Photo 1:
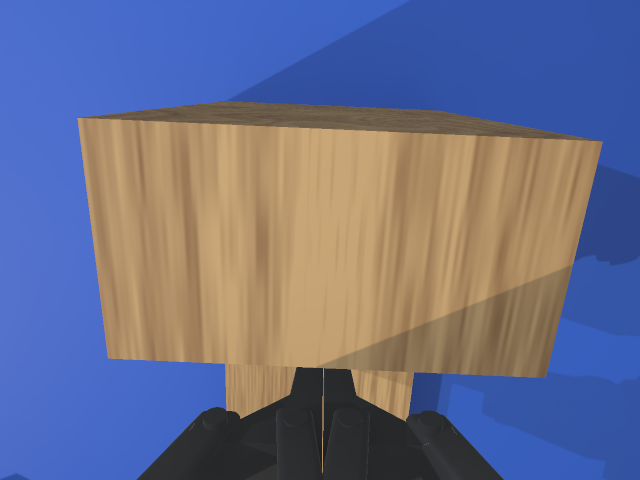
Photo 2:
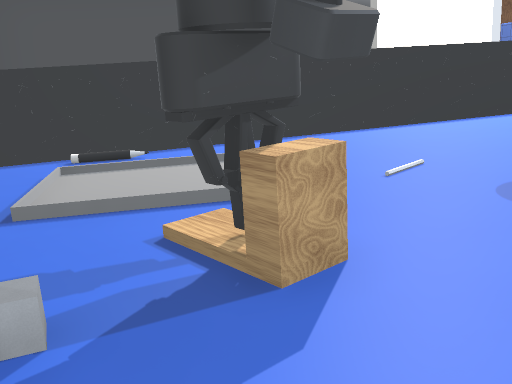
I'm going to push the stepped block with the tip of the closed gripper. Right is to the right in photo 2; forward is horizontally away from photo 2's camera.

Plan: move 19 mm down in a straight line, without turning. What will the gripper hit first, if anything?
The stepped block
